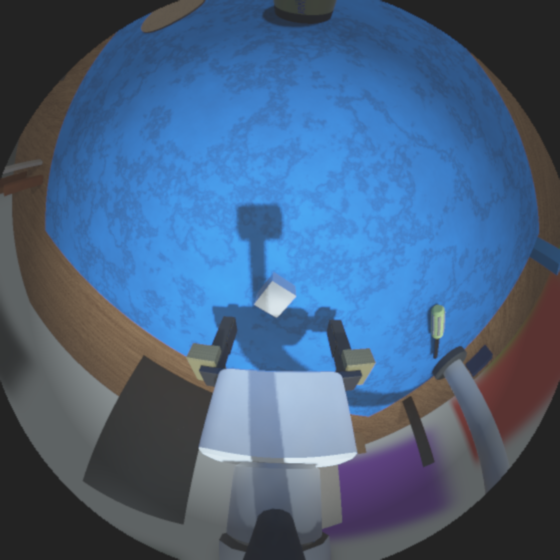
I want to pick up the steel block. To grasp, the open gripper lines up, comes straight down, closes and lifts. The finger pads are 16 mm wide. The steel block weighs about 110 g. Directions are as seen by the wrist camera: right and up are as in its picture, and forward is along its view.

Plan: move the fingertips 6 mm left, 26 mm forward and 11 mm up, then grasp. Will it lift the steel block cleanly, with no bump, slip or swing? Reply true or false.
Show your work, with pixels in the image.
Open fingertips: [235, 308] and [315, 310]
Their height above the table: 3 mm
Way in: clear.
The fingers overlap it by 15 mm from their tips.
They only catch its edge, so the first finger pushes it aside.
Answer: false

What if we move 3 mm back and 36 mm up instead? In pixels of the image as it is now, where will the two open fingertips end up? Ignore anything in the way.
[234, 284] and [329, 287]

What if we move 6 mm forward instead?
[238, 322] and [326, 324]
